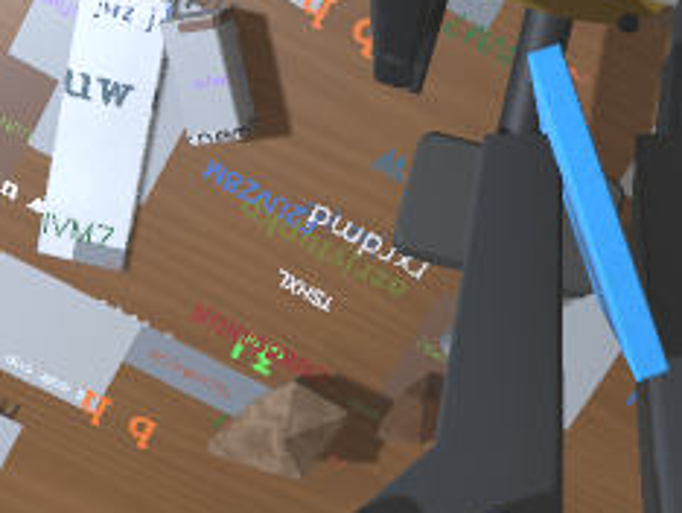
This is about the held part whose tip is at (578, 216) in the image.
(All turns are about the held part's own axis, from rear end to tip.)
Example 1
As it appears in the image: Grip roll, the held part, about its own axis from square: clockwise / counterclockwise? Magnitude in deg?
19° counterclockwise

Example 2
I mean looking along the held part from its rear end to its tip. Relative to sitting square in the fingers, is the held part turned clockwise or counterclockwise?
counterclockwise

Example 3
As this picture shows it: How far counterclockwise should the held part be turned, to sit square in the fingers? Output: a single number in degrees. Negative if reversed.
-19
